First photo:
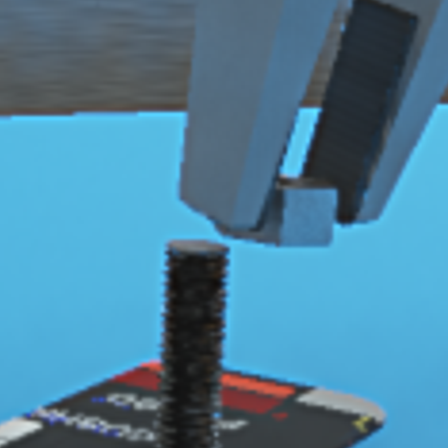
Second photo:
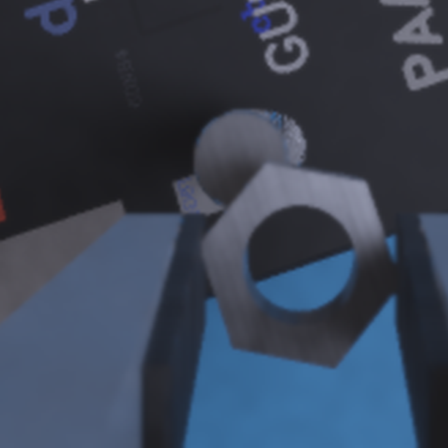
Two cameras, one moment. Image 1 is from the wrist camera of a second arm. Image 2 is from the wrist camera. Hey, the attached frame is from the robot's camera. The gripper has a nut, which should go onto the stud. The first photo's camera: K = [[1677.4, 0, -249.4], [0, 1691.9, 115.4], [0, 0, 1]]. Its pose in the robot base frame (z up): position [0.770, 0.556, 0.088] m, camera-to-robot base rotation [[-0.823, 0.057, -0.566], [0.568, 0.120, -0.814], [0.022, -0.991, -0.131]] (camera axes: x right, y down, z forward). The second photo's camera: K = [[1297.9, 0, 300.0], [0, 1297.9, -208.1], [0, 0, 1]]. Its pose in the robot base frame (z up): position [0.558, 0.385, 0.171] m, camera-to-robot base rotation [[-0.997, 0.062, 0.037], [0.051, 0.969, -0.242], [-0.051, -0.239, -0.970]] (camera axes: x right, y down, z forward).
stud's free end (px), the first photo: x=197, y=245
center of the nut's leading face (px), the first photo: x=270, y=236
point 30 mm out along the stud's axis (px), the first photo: x=209, y=47
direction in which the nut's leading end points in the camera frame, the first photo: [-0.07, 0.99, 0.11]
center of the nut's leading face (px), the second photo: x=300, y=253
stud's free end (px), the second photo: x=240, y=159
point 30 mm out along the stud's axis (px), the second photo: x=203, y=173
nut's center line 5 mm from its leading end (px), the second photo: x=300, y=259
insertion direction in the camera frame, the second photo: [0.05, 0.24, 0.97]
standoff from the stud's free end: 2 mm
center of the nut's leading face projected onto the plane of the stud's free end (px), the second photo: x=301, y=251
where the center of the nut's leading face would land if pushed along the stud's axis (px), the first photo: x=269, y=252
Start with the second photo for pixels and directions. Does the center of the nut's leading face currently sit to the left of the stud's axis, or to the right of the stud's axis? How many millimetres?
6 mm right
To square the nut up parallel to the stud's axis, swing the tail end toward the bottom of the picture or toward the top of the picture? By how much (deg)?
0°
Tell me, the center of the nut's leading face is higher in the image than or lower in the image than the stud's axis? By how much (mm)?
9 mm lower
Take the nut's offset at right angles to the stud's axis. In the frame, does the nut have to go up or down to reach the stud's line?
It has to go up in the frame.
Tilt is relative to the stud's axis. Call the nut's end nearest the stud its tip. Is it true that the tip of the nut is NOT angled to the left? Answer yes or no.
no
